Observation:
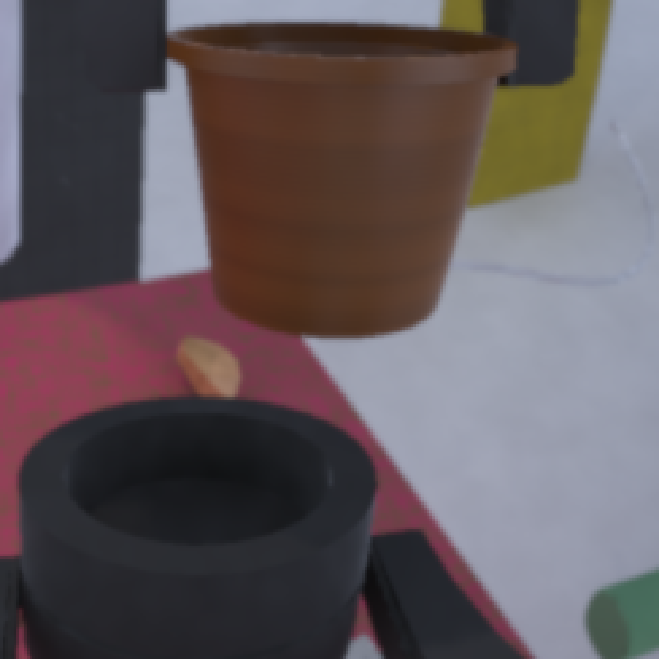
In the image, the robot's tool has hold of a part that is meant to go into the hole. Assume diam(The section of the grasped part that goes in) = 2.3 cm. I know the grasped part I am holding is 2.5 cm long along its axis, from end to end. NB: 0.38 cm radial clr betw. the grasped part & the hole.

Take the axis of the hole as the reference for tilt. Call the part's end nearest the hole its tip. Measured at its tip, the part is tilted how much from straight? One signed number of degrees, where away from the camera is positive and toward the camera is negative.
+3°
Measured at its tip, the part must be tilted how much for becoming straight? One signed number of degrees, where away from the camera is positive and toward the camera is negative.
-3°
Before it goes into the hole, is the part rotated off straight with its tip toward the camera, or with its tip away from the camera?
It's rotated with its tip away from the camera.
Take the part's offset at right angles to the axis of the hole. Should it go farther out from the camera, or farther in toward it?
Farther out from the camera, 4.8 mm.
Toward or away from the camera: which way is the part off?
Toward the camera
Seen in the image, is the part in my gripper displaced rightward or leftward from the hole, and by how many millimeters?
Rightward, 12.5 mm
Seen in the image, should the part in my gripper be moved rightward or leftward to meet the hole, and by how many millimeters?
Leftward, 12.5 mm
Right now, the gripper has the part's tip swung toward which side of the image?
Left
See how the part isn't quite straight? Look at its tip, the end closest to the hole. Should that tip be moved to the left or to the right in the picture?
Right
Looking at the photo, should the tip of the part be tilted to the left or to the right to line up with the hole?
To the right.
